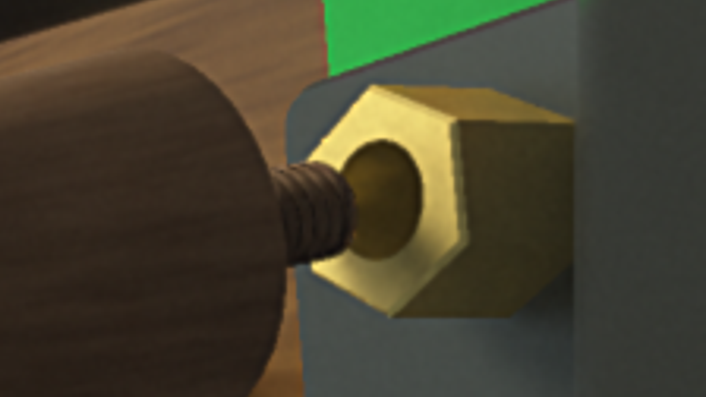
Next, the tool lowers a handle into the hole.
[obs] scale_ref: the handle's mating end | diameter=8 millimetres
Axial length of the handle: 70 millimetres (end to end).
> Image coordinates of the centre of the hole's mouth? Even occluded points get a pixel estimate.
(376, 200)
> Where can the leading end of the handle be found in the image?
(321, 210)
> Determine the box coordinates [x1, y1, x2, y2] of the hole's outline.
[332, 139, 424, 261]
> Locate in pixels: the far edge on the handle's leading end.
(284, 209)
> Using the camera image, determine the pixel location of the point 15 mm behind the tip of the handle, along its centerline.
(153, 239)
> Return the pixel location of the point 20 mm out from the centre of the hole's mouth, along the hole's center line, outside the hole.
(137, 195)
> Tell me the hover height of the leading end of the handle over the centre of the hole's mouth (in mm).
2.3
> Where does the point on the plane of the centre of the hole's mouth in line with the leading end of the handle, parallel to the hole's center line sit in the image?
(347, 210)
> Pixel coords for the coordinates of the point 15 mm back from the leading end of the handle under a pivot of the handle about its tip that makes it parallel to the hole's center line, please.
(145, 207)
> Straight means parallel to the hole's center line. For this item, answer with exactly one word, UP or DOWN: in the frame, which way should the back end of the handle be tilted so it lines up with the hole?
UP
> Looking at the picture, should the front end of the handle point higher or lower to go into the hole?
lower
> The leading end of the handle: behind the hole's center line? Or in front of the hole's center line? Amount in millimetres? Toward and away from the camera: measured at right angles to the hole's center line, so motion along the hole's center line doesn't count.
3.0 mm behind
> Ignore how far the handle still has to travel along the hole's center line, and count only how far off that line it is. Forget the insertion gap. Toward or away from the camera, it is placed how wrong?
Too far away from the camera
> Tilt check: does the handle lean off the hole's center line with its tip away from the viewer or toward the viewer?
away
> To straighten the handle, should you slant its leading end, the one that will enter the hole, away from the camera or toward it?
toward
